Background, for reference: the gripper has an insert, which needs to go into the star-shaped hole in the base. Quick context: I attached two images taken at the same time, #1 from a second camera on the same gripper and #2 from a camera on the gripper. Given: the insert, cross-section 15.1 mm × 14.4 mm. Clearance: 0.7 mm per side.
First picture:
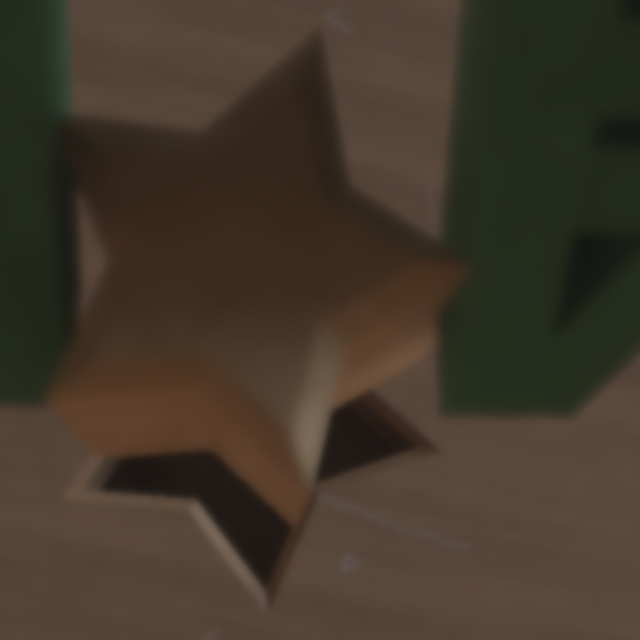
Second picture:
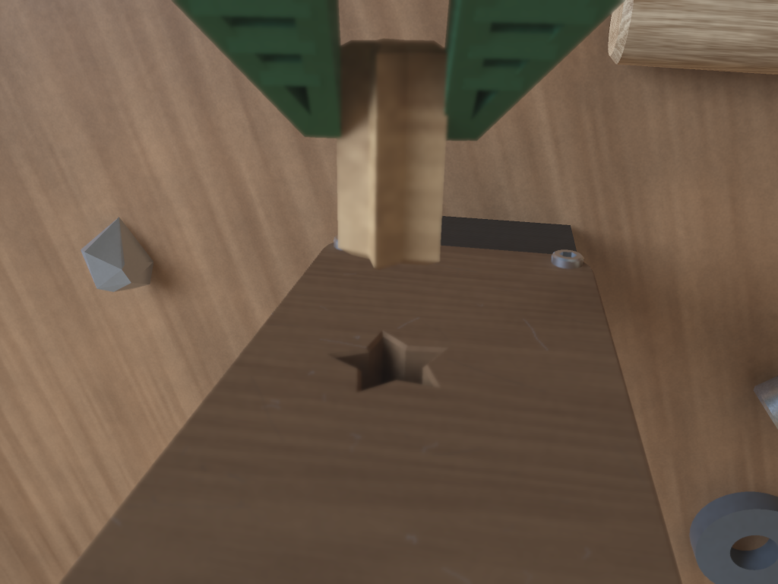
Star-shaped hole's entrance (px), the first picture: (243, 412)
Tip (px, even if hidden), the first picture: (243, 356)
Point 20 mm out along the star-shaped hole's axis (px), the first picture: (241, 374)
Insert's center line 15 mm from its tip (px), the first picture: (242, 313)
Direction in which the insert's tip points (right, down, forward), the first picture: [-0.01, -0.13, 0.99]
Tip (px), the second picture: (392, 255)
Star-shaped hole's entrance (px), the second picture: (390, 360)
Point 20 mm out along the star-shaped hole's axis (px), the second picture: (393, 241)
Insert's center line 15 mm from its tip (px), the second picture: (395, 152)
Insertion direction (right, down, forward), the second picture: [-0.02, 0.92, 0.40]
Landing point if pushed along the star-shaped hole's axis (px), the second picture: (390, 363)
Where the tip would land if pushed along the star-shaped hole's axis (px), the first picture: (245, 393)
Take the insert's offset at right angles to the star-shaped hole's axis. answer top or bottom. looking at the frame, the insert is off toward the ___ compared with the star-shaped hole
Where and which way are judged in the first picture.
top
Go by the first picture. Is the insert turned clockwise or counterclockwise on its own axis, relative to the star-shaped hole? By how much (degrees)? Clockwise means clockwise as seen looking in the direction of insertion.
10 degrees counterclockwise
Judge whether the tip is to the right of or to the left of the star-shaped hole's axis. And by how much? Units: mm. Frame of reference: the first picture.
0.1 mm right
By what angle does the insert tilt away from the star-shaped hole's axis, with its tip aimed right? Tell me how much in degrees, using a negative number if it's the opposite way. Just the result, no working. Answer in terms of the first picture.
0
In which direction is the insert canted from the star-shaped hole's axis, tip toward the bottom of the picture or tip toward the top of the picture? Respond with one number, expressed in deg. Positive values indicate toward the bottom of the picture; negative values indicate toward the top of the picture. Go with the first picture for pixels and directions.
0
